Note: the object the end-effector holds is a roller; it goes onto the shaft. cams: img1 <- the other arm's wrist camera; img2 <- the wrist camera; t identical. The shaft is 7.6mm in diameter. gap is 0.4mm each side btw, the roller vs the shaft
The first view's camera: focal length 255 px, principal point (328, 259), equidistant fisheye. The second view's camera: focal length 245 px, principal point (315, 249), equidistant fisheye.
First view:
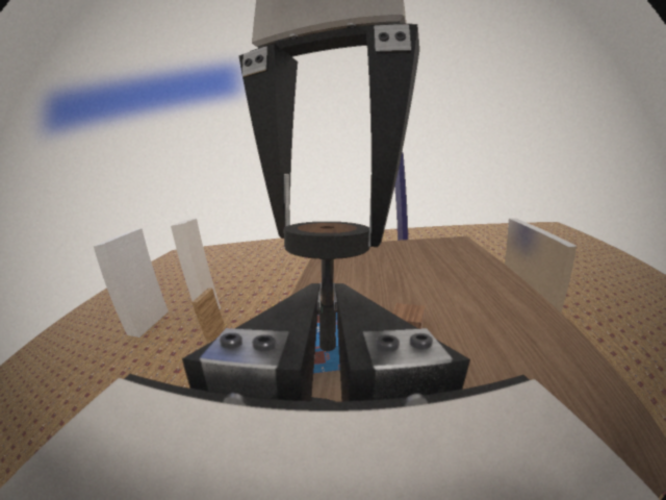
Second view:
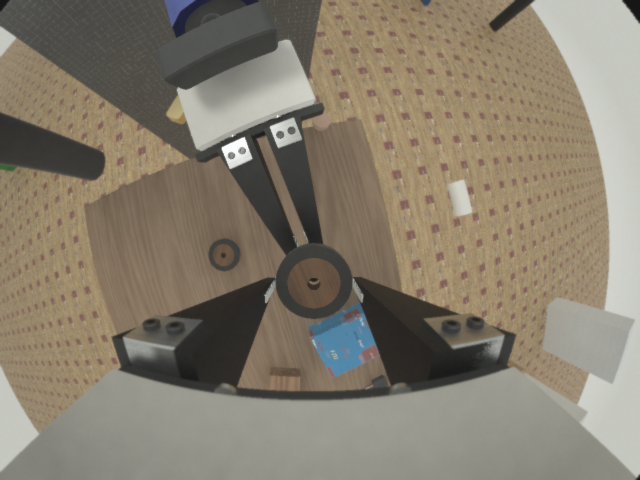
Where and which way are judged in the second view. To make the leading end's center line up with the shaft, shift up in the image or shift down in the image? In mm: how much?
Down, 0.4 mm

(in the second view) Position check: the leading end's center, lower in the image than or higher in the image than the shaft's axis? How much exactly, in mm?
Higher, 0.4 mm

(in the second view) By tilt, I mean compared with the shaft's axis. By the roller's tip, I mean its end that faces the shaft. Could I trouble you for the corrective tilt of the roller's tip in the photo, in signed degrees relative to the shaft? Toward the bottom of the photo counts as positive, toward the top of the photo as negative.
+2°

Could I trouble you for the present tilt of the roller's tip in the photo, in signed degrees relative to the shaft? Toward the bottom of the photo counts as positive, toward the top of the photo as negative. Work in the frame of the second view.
-2°
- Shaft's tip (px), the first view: (327, 258)
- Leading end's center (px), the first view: (327, 247)
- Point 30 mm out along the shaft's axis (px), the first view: (327, 207)
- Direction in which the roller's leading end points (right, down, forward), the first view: [0.00, 0.96, 0.29]
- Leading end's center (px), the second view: (313, 278)
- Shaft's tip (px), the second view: (313, 276)
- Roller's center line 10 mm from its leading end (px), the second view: (314, 283)
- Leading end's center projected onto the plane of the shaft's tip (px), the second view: (313, 276)
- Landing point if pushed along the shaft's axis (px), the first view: (327, 258)
